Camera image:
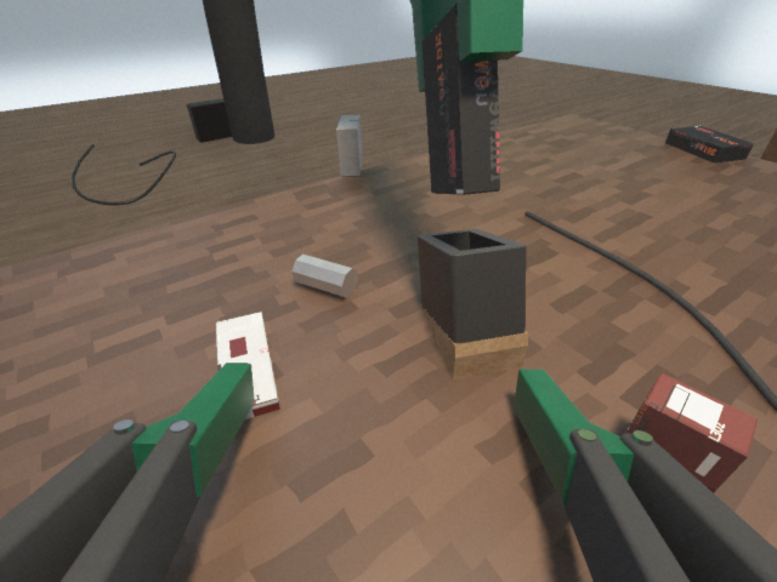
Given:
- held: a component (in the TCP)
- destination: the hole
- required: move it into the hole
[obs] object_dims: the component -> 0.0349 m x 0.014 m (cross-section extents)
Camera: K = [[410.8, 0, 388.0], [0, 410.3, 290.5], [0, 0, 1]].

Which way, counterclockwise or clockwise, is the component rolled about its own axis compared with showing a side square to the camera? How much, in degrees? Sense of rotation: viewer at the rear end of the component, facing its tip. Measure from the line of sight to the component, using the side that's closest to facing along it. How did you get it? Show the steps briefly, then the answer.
Across its tip, its midline runs from [447, 194] to [477, 190]
Square to the camera, that would run from [446, 193] to [479, 191]
So it's rolled about 23° counterclockwise
So: Counterclockwise, 23°

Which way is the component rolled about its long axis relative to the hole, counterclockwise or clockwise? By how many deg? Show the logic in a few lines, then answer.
Across its tip, its midline runs from [447, 194] to [477, 190]
Matched to the hole, that would run from [447, 194] to [478, 190]
So it's rolled about 2° counterclockwise
So: Counterclockwise, 2°

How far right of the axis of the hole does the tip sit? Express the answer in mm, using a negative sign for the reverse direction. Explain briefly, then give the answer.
Tip at [462, 192], hole at [465, 239]
Gap along the axis ≈ 21.6 mm
Pushed straight in, it lands at [464, 246]
Its miss has a component of 1.2 px left
Scale that way ≈ 2.41 px/mm
Offset = 1.2 / 2.41 = 0.5 mm
So: -0.5

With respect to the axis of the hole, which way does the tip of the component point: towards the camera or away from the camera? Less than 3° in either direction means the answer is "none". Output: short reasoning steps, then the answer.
Tip at [462, 192]
50 mm back along its center line: [456, 50]
If it were straight, that would be at [457, 48]
The difference has a component of 1.0 px away from the camera
At about 0.7 px/mm, that's 1.0 / 0.7 = 1.4 mm
Its rear end leans asin(1.4 / 50) = 2° that way, so its tip points towards the camera
So: none

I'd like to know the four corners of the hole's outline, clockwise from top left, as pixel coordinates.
[431, 235], [469, 231], [507, 244], [460, 250]

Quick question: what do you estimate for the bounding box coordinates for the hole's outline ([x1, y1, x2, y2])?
[431, 231, 507, 250]

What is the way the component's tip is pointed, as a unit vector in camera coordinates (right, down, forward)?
[0.09, 0.96, 0.26]

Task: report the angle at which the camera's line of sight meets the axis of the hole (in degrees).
79°
